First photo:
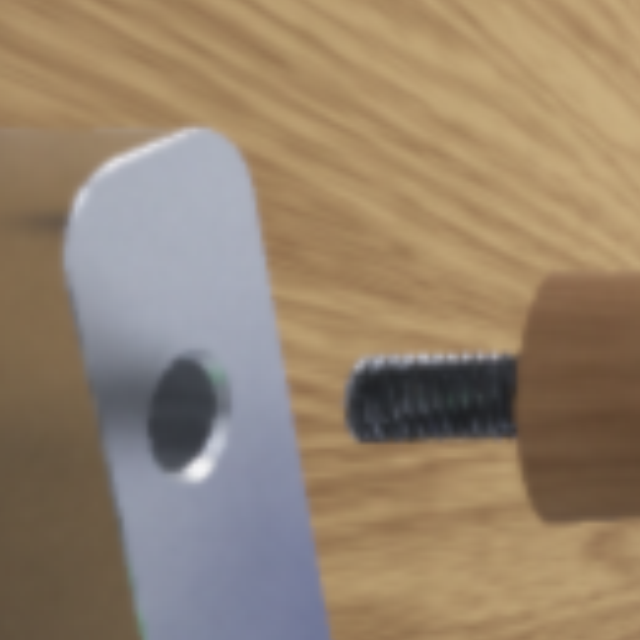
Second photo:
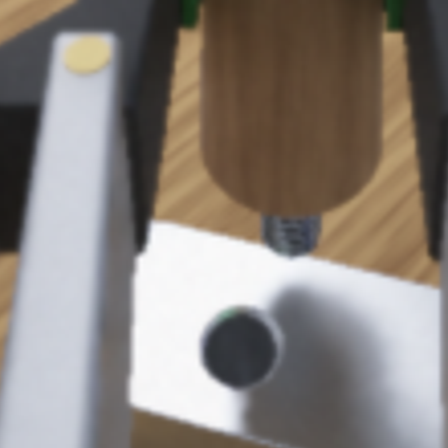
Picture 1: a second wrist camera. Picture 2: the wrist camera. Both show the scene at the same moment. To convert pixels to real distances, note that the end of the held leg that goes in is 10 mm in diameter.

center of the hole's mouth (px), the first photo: (191, 415)
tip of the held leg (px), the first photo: (362, 399)
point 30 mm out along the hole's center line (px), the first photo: (475, 415)
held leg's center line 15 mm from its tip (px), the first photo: (493, 396)
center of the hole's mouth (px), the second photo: (240, 345)
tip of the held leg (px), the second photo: (290, 233)
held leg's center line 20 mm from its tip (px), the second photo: (291, 148)
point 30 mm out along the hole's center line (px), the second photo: (234, 227)
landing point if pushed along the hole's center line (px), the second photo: (291, 273)
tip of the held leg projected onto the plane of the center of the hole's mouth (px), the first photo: (271, 399)

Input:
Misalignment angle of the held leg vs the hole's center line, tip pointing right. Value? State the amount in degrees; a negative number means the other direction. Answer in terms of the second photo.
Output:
0

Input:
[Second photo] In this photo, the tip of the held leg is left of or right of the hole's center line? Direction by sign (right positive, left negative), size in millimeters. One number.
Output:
8

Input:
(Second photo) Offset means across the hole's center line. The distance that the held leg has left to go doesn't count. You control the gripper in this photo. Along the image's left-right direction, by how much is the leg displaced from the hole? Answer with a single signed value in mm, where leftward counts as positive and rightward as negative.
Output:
-8 mm

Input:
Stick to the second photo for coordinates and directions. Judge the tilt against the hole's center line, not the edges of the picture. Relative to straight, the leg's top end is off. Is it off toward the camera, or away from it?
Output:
away

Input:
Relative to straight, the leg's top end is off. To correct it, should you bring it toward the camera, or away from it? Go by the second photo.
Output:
toward

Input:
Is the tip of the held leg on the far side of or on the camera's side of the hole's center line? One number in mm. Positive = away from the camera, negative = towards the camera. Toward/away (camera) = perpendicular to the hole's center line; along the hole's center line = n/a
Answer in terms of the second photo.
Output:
12
